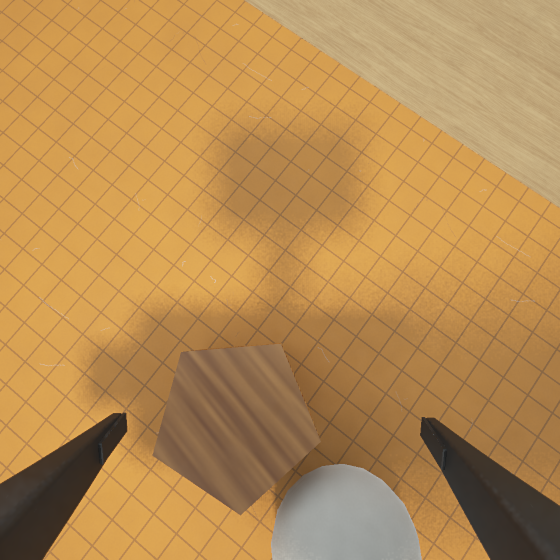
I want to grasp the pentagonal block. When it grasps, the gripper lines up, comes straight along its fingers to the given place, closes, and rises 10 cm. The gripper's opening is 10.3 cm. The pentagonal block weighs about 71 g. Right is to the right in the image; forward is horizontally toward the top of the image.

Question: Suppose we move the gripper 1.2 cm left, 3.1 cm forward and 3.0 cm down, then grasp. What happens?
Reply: It's held firmly, and lifts cleanly.

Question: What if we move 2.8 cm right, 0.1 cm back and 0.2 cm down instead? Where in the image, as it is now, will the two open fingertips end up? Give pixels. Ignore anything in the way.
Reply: (208, 423) and (499, 428)

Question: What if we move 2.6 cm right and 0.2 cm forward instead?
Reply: (200, 416) and (494, 420)
